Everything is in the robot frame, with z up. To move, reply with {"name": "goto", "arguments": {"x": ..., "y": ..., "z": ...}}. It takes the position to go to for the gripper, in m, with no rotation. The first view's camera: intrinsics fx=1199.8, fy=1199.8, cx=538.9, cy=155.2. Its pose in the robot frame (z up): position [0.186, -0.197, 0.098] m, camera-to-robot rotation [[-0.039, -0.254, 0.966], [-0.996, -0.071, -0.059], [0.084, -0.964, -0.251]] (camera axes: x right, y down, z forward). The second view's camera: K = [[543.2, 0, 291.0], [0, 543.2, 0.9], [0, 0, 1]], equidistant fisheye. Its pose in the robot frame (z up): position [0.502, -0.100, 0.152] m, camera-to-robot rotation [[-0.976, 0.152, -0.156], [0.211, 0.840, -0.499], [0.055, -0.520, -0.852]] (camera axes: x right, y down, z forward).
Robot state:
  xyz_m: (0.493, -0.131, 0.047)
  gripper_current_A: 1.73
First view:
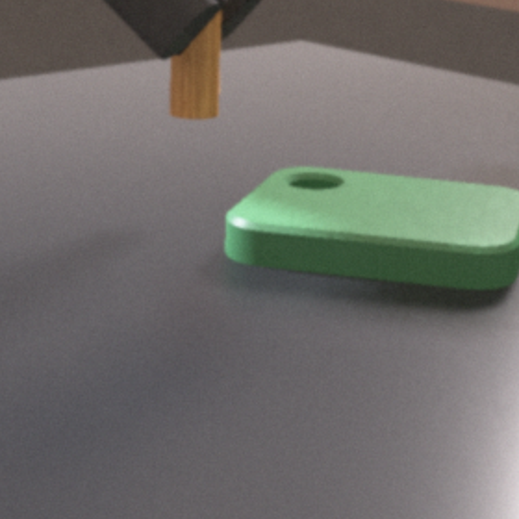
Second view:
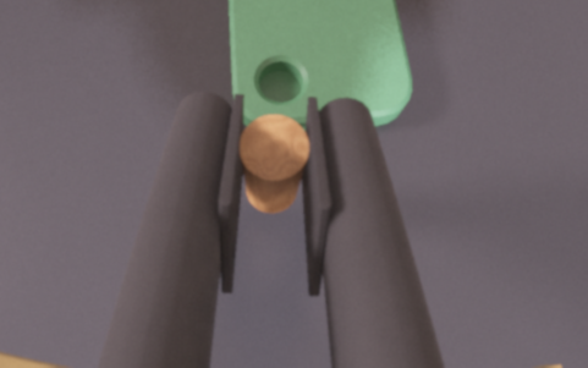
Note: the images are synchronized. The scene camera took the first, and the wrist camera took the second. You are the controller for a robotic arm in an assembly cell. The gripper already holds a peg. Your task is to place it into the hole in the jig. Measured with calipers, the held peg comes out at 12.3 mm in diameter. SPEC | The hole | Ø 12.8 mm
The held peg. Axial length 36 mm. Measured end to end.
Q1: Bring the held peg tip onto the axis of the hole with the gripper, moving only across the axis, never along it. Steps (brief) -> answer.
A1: Now at (0.493, -0.131, 0.047)
Move by (-0.010, -0.033, 0.000)
x: 0.493 - 0.010 = 0.483
y: -0.131 - 0.033 = -0.164
z: 0.047 + 0.000 = 0.047
Final answer: {"name": "goto", "arguments": {"x": 0.483, "y": -0.164, "z": 0.047}}
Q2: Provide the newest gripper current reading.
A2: 1.73 A
